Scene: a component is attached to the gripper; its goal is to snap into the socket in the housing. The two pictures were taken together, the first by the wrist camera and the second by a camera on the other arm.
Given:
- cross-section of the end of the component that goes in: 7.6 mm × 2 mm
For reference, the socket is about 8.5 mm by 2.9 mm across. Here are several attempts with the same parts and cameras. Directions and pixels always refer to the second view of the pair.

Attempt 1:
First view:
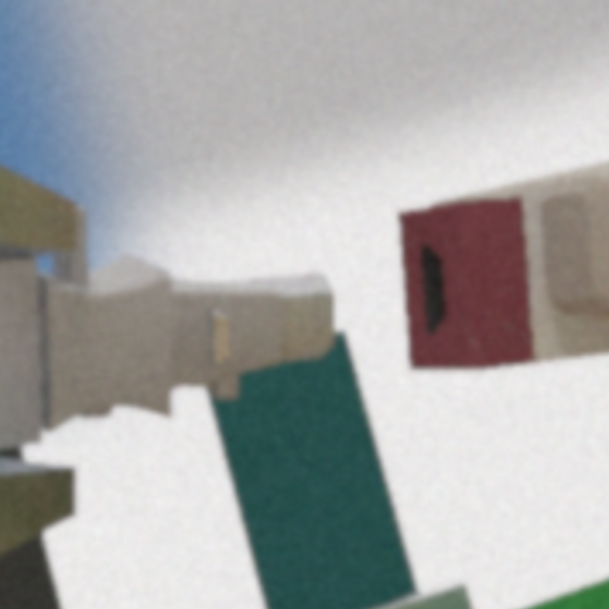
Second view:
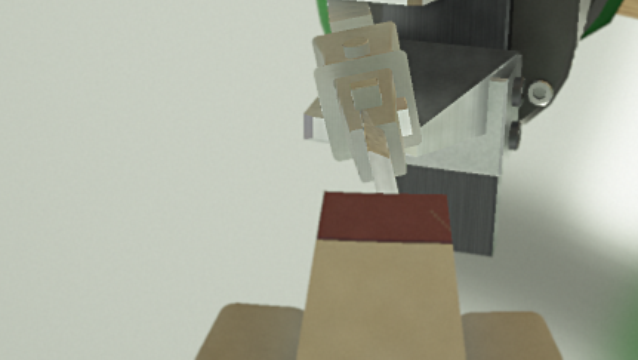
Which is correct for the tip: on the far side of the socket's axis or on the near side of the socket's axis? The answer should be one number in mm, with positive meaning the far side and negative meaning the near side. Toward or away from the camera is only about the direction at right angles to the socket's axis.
-1.6
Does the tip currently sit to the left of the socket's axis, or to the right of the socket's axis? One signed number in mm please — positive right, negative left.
0.0
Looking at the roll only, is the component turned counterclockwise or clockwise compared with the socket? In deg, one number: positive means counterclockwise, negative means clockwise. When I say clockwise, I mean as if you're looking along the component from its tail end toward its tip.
-12
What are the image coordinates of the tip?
(385, 182)

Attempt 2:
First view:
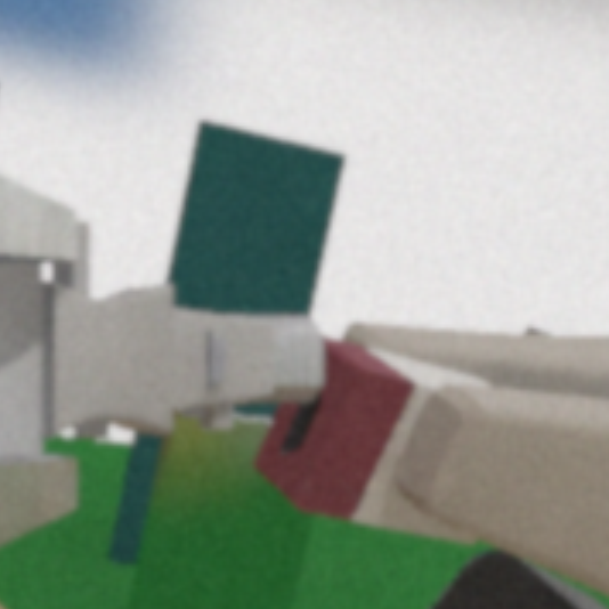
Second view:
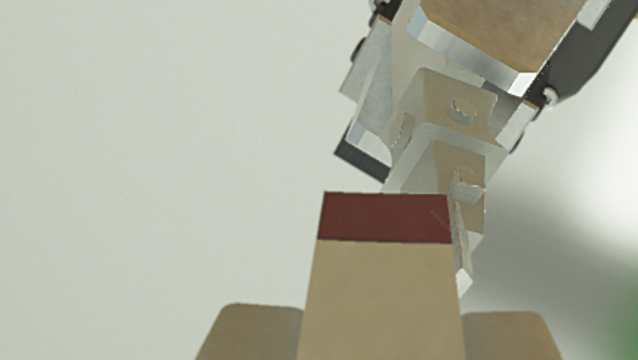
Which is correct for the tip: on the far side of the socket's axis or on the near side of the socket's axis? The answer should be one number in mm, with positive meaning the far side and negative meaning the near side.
8.2
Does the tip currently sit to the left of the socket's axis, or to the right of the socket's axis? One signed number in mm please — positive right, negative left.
5.9
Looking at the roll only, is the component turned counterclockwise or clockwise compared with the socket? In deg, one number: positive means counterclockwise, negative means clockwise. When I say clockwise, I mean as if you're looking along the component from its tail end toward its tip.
23
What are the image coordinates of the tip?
(452, 293)
